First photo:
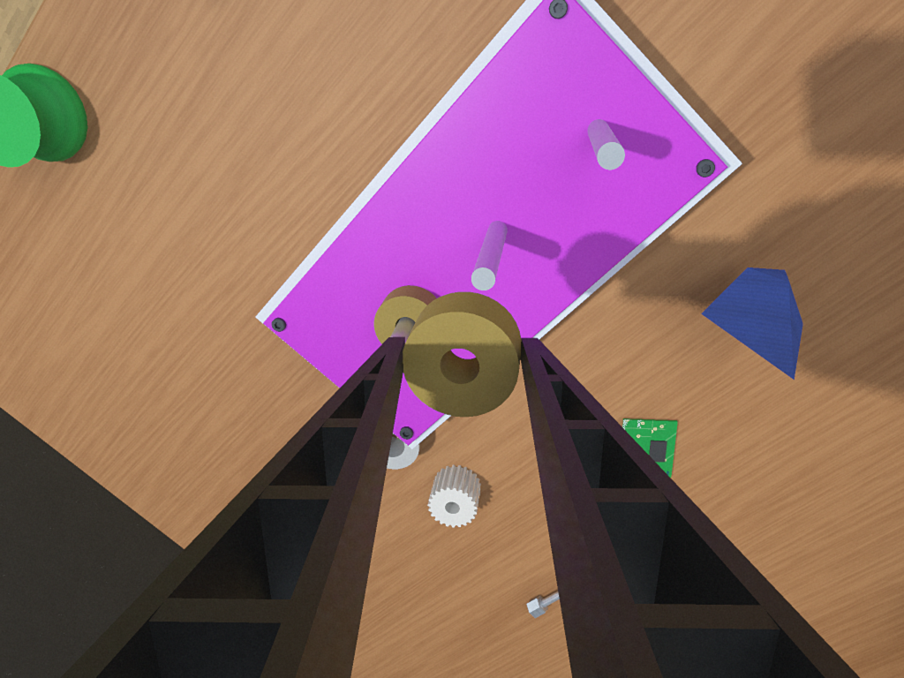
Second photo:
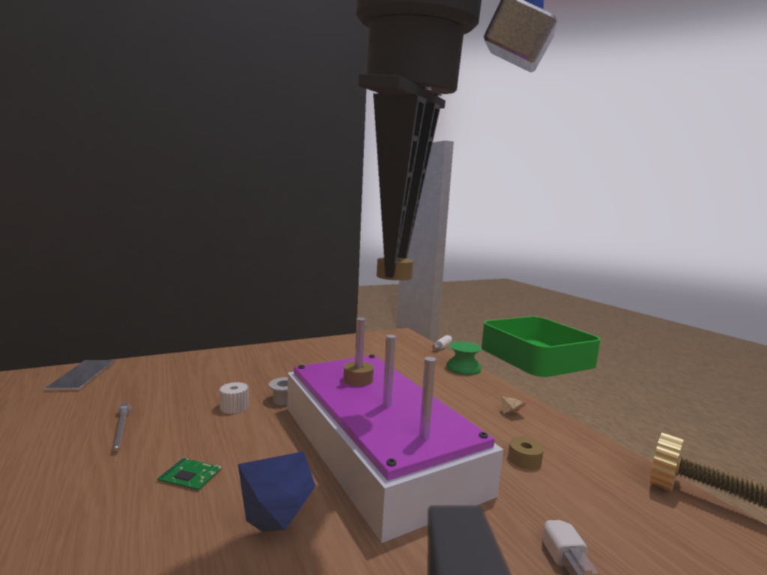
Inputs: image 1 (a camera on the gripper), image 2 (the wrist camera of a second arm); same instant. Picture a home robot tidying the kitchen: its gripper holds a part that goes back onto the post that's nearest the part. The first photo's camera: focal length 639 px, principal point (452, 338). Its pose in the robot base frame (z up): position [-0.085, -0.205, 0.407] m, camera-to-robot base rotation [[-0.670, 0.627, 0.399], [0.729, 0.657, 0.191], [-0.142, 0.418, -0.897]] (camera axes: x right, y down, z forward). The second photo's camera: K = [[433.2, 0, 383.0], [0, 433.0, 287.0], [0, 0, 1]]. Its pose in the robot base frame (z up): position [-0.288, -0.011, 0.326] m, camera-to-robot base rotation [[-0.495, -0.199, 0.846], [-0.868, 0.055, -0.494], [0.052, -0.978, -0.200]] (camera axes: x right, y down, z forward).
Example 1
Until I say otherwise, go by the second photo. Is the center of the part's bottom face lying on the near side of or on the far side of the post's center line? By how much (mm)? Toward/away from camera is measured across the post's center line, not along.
near side, 0.5 mm

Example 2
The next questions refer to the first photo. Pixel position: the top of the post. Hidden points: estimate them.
(483, 279)

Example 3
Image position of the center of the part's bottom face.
(466, 342)

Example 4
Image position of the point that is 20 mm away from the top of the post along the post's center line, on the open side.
(475, 303)

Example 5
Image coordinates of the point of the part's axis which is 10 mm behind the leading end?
(461, 361)

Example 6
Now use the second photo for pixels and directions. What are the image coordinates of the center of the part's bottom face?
(394, 277)

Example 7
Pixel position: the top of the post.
(391, 336)

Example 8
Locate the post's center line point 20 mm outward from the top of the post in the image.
(392, 310)

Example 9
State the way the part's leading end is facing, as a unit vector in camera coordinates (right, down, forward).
[-0.05, 0.98, 0.20]

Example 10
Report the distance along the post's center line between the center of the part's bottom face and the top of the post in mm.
44.7 mm

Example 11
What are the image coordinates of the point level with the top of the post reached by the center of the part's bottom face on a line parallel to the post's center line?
(390, 336)

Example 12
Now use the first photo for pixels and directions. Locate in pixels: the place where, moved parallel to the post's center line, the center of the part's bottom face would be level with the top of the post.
(484, 279)
